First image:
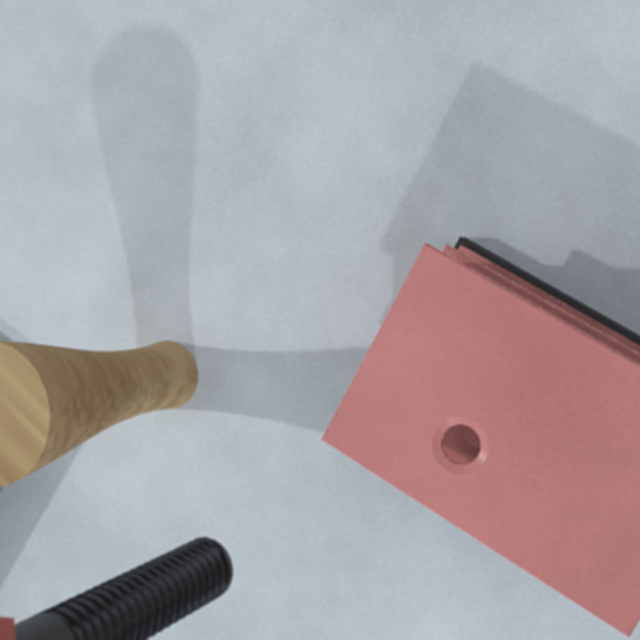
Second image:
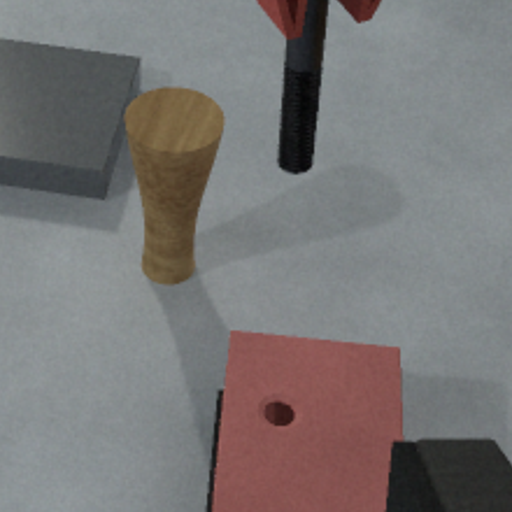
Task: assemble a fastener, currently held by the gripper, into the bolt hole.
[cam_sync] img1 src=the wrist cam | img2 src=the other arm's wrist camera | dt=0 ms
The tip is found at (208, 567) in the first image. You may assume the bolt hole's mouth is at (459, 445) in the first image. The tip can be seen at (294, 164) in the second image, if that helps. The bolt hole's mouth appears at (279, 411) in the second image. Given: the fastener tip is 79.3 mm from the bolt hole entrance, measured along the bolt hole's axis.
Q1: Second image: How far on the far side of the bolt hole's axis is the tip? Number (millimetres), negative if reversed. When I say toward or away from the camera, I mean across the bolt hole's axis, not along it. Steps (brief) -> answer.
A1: The second image: tip at (294, 164), bolt hole at (279, 411)
The first image: tip at (208, 567), bolt hole at (459, 445)
Let g be the gap along the axis, d the offset away from the second image's camera, and s the offset to the right in the second image
s ≈ -6.9 mm
In the second image it looks 54.3 mm out along the axis: 0.58 g + 0.81 d + 0.02 s = 54.3
In the first image it looks -7.8 mm across the axis (down is positive): -0.96 d - 0.28 s = -7.8
Solving: g = 79.7 mm, d = 10.1 mm
Final answer: +10.1
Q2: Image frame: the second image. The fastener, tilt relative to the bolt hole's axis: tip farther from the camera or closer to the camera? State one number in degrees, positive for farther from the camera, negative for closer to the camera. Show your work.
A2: If it were straight, the fastener would be seen about 49° from end-on
It's seen about 54° from end-on
Its back end leans 54 - 49 = 5° farther from the camera, so its tip points closer to the camera
Final answer: -5
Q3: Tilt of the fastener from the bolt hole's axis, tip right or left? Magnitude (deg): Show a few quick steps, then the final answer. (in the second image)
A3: Tip at (294, 164)
30 mm back along its center line: (305, 43)
If it were straight, that would be at (313, 51)
The difference has a component of 9.4 px left
At about 5.0 px/mm, that's 9.4 / 5.0 = 1.9 mm
Its back end leans asin(1.9 / 30) = 4° that way, so its tip points right
Final answer: 4° right
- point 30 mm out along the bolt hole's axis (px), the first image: (417, 479)
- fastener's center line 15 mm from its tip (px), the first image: (124, 611)
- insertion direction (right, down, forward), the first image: [0.24, -0.01, 0.97]
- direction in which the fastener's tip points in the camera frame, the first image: [0.35, -0.02, 0.94]
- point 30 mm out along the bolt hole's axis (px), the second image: (293, 342)
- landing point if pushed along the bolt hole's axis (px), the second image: (260, 377)
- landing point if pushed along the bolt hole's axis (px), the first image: (403, 442)
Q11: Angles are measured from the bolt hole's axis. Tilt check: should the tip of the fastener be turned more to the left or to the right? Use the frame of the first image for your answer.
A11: left
